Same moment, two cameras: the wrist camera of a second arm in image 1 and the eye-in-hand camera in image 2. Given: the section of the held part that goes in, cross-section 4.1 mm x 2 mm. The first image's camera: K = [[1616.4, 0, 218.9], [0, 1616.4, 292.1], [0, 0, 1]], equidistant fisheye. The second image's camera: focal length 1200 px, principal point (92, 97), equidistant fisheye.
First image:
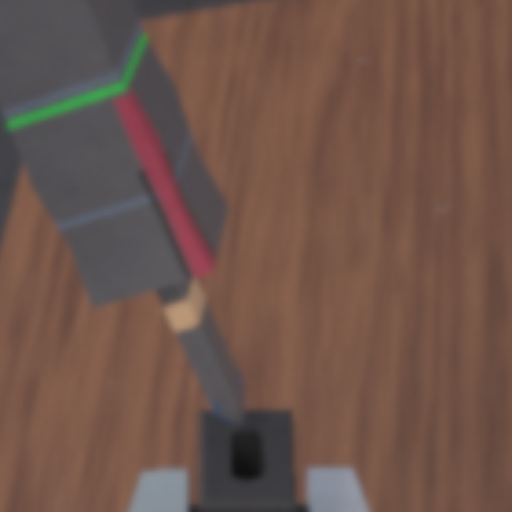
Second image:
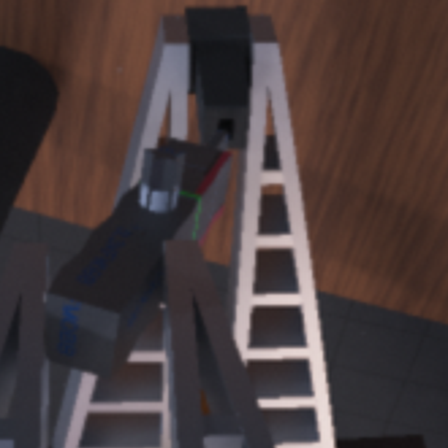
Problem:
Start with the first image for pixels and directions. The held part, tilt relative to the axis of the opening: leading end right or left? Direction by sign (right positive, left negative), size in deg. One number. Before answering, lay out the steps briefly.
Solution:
Leading end at (237, 413)
30 mm back along its center line: (71, 64)
If it were straight, that would be at (230, 114)
The difference has a component of 165.0 px left
At about 15.54 px/mm, that's 165.0 / 15.54 = 10.6 mm
Its back end leans asin(10.6 / 30) = 21° that way, so its leading end points right
So: 21
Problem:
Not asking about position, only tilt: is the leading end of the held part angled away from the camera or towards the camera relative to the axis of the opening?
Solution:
Towards
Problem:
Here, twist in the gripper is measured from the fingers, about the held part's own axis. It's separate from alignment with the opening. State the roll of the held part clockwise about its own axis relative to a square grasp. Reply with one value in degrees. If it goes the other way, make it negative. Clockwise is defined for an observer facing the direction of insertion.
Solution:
7
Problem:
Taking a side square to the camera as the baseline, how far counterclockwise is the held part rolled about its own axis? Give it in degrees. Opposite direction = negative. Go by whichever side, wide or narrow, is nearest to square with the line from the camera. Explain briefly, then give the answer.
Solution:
Across its leading end, its midline runs from (230, 415) to (244, 411)
Square to the camera, that would run from (230, 417) to (244, 410)
So it's rolled about 21° clockwise
So: -21
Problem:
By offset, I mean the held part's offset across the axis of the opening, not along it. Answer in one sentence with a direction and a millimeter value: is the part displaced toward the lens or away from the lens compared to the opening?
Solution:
It is displaced 1.3 mm away from the lens.
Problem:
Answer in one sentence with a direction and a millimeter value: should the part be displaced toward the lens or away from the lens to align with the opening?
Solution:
It should be displaced 1.3 mm toward the lens.
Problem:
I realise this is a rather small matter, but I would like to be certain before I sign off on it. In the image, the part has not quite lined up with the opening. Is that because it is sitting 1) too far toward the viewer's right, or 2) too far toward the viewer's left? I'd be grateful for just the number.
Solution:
2
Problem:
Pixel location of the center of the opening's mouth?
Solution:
(247, 454)
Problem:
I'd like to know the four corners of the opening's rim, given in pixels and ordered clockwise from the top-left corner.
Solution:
(229, 430), (263, 430), (264, 479), (230, 480)
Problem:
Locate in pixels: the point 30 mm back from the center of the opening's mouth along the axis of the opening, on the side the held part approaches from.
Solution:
(242, 169)
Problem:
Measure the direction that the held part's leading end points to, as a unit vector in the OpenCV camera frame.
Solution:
[0.38, 0.82, 0.44]
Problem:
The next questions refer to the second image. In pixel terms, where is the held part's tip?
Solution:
(224, 138)
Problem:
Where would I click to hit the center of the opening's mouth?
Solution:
(226, 129)
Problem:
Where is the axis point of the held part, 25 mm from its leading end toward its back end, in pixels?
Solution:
(173, 207)
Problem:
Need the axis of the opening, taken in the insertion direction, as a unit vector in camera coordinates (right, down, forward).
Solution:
[0.00, -0.65, 0.76]
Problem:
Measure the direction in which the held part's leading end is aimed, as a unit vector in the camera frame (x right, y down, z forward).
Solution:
[0.36, -0.34, 0.87]
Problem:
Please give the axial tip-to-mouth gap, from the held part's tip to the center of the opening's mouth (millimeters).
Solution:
3.4
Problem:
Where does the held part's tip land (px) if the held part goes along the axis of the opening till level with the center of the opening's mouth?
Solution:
(222, 123)
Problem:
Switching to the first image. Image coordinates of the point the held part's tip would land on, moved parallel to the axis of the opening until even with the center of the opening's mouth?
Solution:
(238, 440)
